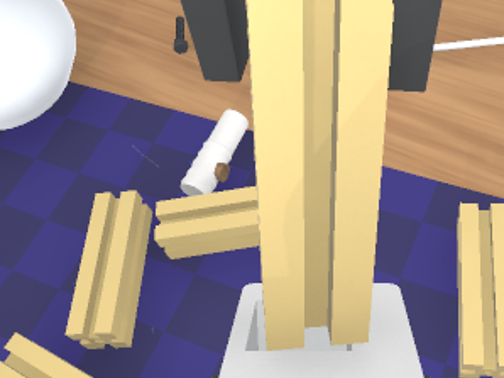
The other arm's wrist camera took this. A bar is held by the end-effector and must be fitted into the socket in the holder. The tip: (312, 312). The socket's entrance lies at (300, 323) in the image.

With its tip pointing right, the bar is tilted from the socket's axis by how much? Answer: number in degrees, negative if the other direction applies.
0

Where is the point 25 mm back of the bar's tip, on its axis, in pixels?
(312, 210)

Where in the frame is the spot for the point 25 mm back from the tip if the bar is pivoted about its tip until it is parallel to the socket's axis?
(311, 199)

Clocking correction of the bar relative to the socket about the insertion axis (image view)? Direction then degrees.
CW 7 deg

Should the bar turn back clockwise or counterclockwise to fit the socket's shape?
clockwise

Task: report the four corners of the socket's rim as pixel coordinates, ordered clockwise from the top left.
(256, 299), (347, 299), (352, 350), (245, 350)

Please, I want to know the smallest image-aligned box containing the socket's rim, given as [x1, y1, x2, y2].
[245, 299, 352, 350]

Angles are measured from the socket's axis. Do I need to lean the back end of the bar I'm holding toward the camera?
No.

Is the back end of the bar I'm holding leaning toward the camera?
Yes.

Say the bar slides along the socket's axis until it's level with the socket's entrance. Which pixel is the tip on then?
(312, 323)

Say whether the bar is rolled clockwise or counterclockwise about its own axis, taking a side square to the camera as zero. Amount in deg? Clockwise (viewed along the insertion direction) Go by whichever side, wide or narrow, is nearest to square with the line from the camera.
7° counterclockwise

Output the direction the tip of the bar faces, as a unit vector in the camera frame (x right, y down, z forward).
[-0.01, 0.83, 0.55]

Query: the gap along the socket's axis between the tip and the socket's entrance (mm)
2.5

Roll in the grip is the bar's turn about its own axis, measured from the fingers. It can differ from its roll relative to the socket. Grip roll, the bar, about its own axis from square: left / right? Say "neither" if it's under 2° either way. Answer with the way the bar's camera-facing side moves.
Right

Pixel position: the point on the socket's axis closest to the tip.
(300, 312)
